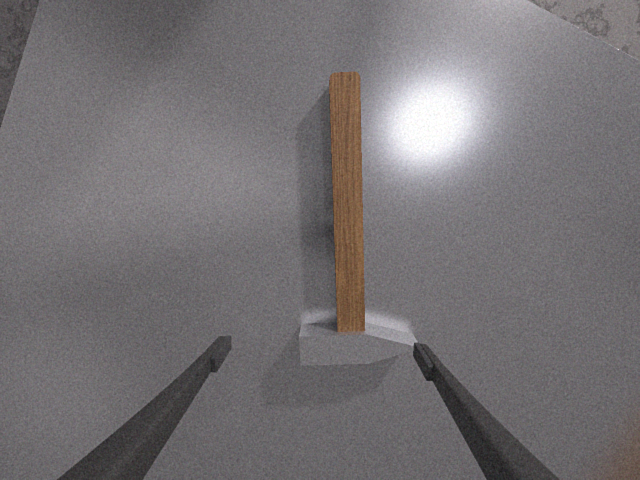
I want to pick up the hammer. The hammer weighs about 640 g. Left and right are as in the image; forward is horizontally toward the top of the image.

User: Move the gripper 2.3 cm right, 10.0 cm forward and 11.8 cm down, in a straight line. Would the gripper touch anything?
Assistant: No.

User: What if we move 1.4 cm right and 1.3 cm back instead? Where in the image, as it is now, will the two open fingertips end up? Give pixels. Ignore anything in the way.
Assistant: (262, 369) and (441, 376)

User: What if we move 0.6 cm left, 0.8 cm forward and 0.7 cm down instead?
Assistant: (223, 319) and (397, 325)

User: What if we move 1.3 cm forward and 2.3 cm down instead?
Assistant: (244, 297) and (401, 303)

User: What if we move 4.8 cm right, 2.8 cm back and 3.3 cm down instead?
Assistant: (334, 362) and (478, 367)

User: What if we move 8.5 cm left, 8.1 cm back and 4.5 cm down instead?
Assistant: (127, 425) and (253, 430)

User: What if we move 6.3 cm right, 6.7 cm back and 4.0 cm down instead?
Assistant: (359, 414) and (494, 420)

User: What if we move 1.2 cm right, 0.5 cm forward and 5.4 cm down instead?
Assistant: (277, 293) and (408, 297)

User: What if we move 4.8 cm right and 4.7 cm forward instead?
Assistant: (338, 239) and (532, 245)
